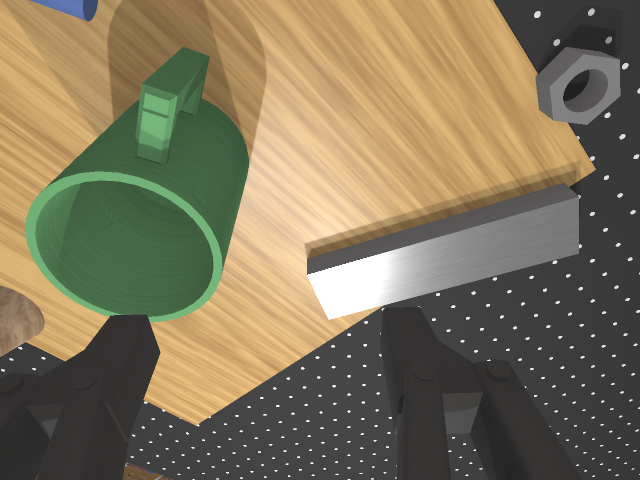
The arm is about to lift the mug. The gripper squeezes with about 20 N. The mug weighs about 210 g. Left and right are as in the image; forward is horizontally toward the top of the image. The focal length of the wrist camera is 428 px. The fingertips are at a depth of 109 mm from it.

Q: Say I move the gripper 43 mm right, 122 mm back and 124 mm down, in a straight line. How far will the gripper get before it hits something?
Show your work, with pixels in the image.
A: Path of the gripper's tip: (268, 331) to (361, 316)
Height above the table: 153 mm to 29 mm
Nothing is in the way.
Answer: All the way
